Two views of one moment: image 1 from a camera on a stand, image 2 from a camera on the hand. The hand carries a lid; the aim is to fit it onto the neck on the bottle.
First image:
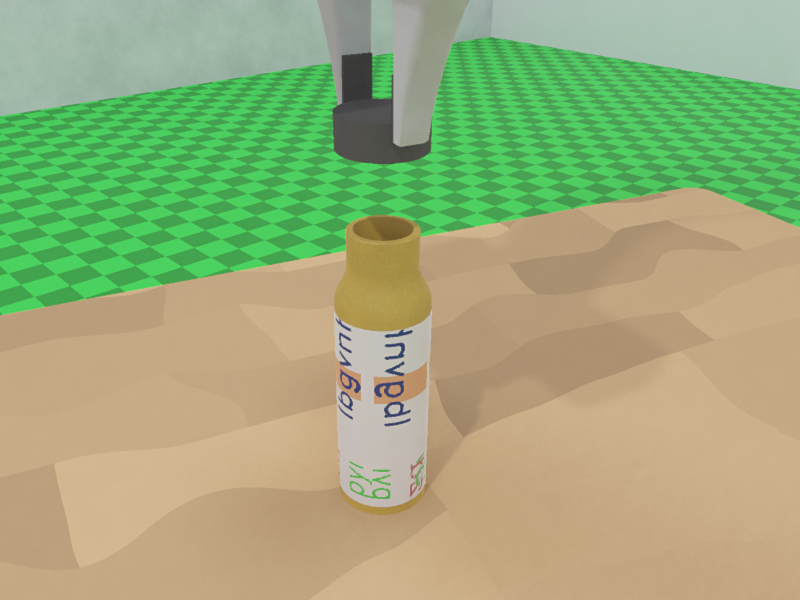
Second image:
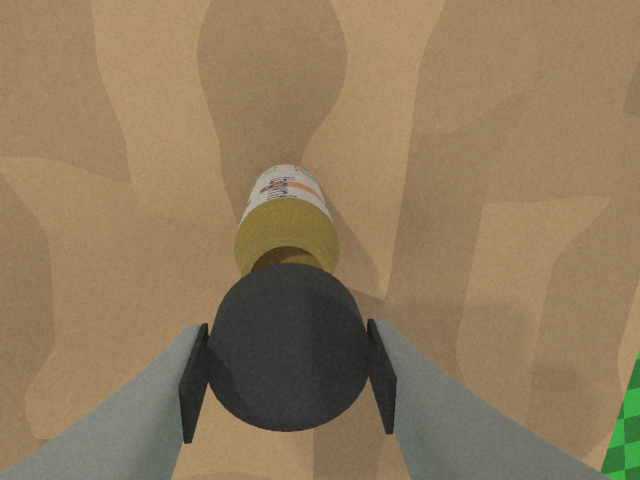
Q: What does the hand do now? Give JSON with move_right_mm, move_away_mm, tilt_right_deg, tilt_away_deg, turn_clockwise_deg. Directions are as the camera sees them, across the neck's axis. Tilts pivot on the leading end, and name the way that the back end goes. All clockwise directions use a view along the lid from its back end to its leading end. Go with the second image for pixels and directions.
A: {"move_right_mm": -0.2, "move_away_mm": 0.2, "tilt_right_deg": 0, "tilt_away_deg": 0, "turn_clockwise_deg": 0}

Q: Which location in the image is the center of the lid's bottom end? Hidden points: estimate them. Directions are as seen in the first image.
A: [382, 149]

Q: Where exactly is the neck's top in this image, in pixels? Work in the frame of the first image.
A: [383, 228]

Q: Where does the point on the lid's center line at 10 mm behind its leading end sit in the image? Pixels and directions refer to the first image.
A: [382, 117]

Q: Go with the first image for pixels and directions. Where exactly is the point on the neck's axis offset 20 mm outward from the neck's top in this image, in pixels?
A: [383, 169]

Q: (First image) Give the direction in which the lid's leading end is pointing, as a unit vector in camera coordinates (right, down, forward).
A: [-0.01, 0.88, 0.47]

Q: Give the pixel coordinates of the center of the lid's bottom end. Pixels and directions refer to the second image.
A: [288, 330]

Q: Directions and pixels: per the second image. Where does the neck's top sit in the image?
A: [287, 282]

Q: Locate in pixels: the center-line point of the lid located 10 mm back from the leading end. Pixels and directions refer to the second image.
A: [289, 356]

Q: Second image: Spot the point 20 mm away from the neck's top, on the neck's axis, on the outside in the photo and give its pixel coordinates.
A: [287, 317]

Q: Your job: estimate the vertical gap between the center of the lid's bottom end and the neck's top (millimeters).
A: 26.5 mm

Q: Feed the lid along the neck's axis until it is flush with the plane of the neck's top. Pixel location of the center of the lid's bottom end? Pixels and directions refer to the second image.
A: [288, 281]

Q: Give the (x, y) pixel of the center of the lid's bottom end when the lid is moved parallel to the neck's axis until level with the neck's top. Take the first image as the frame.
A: [382, 228]
